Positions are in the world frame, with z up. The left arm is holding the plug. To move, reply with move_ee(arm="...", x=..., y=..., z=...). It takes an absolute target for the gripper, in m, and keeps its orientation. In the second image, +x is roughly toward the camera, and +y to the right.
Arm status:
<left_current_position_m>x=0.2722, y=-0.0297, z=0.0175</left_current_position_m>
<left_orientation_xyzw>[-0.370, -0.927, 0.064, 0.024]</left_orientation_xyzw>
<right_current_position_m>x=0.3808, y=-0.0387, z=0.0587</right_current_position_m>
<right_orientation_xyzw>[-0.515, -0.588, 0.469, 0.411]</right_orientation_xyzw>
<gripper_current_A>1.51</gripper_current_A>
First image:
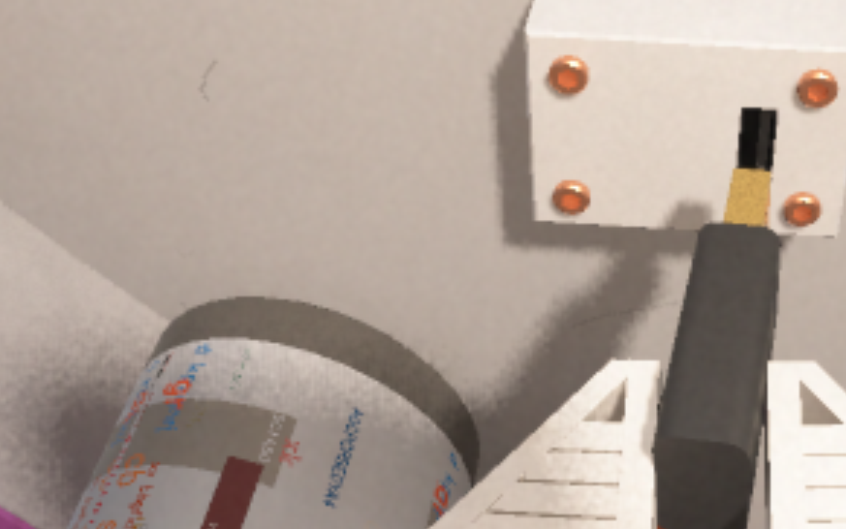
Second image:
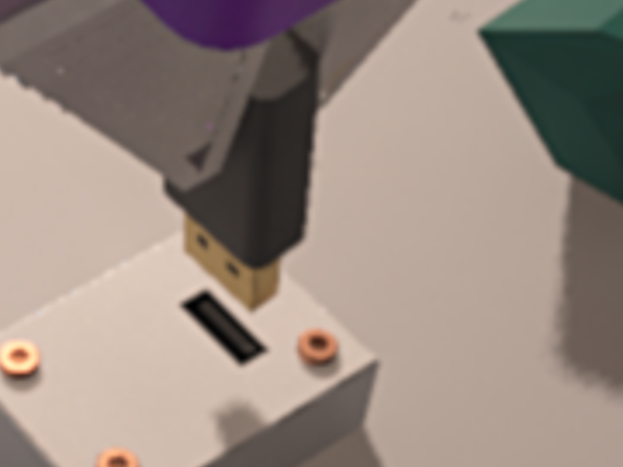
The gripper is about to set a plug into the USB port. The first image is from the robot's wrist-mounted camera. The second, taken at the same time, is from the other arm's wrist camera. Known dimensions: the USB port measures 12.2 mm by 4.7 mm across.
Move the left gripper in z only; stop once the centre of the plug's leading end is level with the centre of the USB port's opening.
move_ee(arm="left", x=0.2722, y=-0.0297, z=0.0061)
